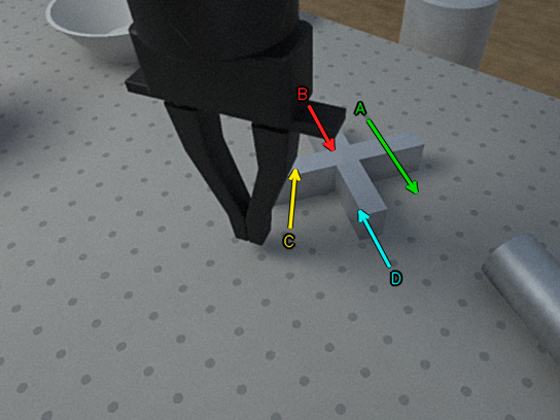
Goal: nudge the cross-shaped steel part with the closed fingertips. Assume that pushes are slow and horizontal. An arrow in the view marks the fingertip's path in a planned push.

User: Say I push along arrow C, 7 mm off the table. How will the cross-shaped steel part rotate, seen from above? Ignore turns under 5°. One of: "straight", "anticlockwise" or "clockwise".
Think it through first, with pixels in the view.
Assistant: The push goes from (290, 227) to (295, 170).
In the view, it goes mostly up.
The center of mass is at (342, 168). Projected to the push's height, it's at (341, 174).
The push's line passes left of the center of mass.
Pushing up, left of the center of mass, turns it clockwise.
Answer: clockwise
